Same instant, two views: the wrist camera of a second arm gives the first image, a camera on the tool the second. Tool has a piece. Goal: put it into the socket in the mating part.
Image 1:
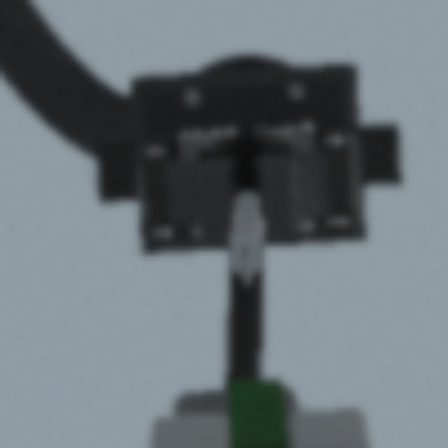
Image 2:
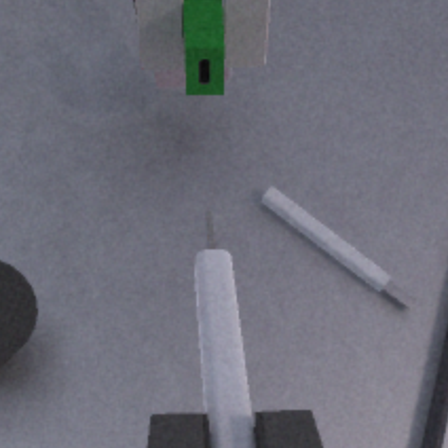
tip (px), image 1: [245, 272]
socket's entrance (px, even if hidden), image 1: [256, 413]
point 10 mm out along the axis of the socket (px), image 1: [254, 373]
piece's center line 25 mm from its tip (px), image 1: [246, 245]
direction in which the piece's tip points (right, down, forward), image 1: [0.01, 0.05, -1.00]
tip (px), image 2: [208, 222]
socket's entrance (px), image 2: [204, 72]
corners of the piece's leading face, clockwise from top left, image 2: [205, 211], [212, 211], [211, 234], [205, 234]
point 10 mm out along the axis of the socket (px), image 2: [206, 105]
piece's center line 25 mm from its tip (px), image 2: [216, 303]
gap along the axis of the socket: 39 mm
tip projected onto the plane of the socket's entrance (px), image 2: [202, 80]
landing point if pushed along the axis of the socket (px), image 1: [253, 402]

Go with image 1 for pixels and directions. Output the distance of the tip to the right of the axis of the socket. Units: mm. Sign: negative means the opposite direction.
0

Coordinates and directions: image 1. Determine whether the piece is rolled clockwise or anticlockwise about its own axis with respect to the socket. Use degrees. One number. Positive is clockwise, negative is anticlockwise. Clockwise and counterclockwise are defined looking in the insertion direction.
+2

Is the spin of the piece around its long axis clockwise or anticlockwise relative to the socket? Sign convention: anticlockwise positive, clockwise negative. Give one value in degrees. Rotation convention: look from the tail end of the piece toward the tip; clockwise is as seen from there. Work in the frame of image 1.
-2

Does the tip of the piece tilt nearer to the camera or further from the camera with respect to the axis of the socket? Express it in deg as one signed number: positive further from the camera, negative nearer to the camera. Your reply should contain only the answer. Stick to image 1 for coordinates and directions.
-16

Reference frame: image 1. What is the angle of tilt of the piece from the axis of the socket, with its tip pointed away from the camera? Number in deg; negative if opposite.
-16

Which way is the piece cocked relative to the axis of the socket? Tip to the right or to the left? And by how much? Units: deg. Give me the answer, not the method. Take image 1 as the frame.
1° left

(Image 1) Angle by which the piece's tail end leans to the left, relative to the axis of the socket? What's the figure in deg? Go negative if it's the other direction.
-1

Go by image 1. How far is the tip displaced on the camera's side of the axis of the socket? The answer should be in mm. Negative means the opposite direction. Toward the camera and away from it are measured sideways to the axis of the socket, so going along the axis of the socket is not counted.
+2

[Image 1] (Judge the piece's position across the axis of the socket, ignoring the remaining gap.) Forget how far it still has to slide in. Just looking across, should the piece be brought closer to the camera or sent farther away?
farther away
